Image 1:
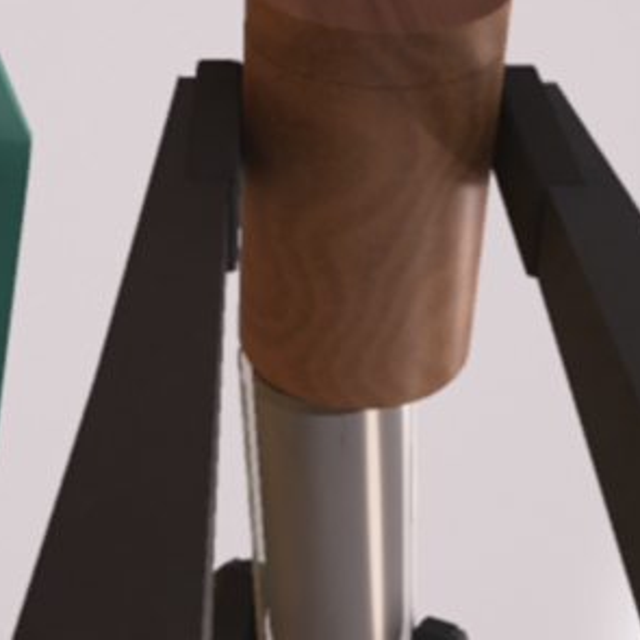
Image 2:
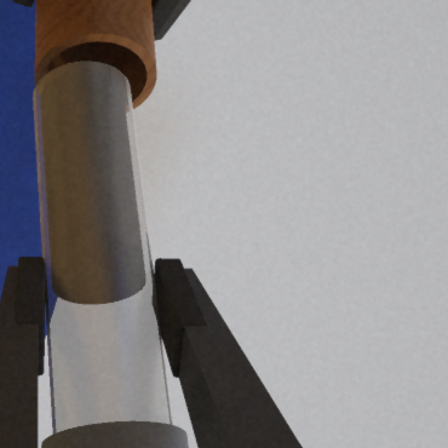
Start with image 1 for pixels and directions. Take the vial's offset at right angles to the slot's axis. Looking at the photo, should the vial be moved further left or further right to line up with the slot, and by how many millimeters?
Further right, 3.0 mm
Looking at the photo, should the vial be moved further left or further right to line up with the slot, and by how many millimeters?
Further right, 3.0 mm
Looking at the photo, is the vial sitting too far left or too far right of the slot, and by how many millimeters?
Too far left, 3.0 mm
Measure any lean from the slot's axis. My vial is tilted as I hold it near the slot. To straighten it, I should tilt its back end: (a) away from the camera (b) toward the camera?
b
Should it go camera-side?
Yes.
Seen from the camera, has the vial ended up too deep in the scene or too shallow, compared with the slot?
Too deep
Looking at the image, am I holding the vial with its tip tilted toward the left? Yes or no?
Yes
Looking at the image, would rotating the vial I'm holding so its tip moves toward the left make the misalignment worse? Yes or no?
Yes
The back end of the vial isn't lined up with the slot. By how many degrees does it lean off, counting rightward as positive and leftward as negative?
+4°
